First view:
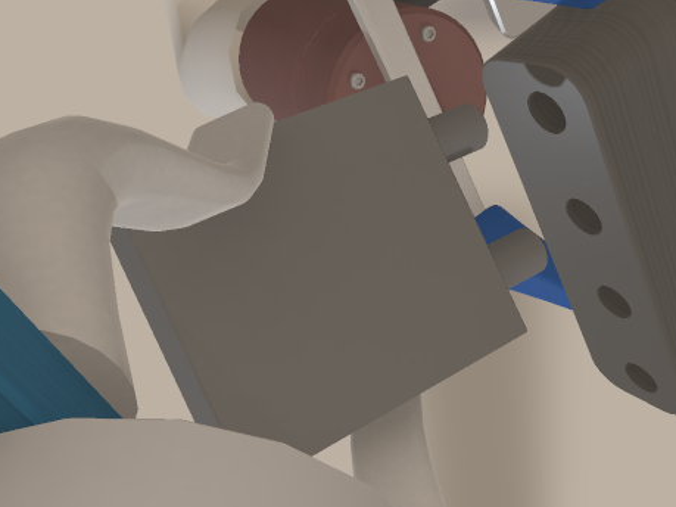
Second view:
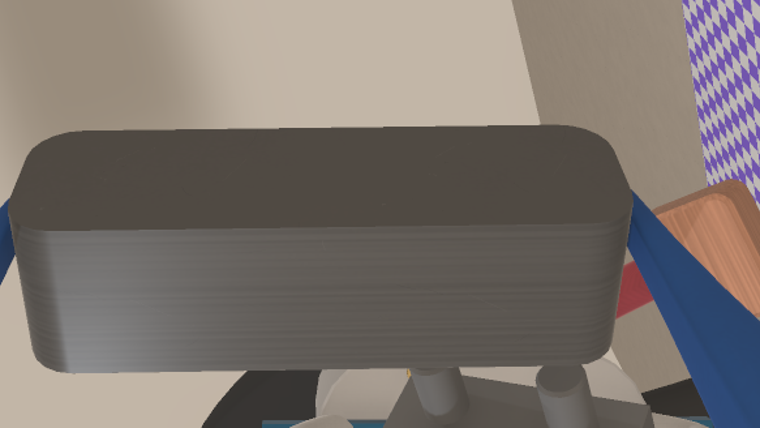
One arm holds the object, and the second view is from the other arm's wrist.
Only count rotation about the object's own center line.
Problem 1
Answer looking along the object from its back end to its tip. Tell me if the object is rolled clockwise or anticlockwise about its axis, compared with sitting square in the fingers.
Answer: anticlockwise

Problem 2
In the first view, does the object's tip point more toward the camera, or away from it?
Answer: away

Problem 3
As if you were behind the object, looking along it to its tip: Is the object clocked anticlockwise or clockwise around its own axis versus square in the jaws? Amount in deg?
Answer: 29° anticlockwise
